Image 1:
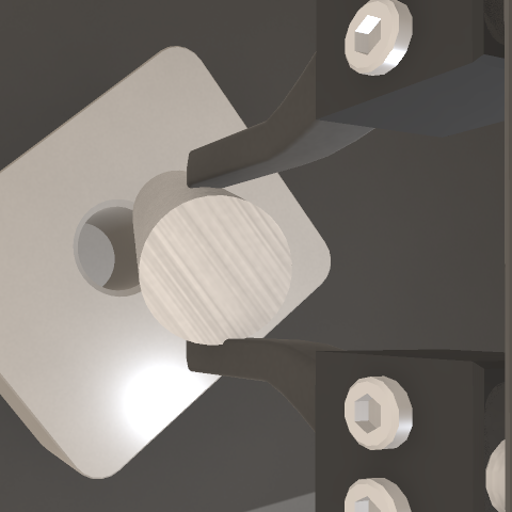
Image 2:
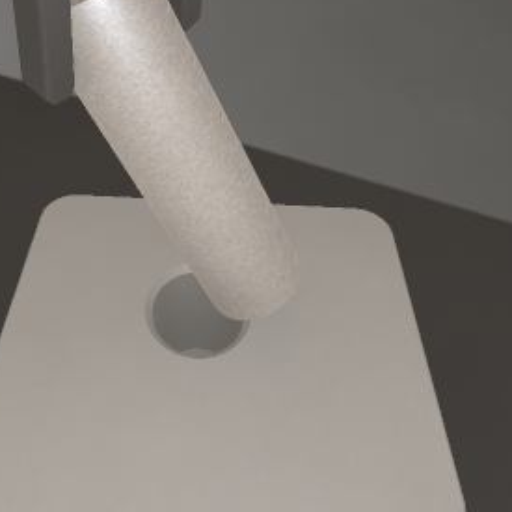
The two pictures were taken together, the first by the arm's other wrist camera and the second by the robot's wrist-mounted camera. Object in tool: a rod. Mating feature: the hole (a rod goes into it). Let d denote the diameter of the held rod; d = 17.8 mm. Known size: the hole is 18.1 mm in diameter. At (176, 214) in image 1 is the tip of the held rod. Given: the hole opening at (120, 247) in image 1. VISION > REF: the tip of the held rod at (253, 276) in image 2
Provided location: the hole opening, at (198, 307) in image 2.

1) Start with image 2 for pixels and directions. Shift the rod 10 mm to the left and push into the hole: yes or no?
No. Tilt the rod's rear end 24° to the right, pivoting on its tip. Then make that move, and guide it straight in.
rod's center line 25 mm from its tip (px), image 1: (186, 230)
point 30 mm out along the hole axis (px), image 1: (178, 232)
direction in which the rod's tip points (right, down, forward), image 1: [0.05, -0.23, 0.97]
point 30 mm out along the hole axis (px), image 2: (199, 198)
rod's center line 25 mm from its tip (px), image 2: (199, 181)
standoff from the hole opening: 11 mm
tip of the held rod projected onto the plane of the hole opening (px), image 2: (250, 312)
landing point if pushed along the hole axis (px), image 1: (155, 221)
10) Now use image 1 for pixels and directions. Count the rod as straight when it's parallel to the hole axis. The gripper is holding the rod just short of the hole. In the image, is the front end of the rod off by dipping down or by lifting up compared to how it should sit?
up
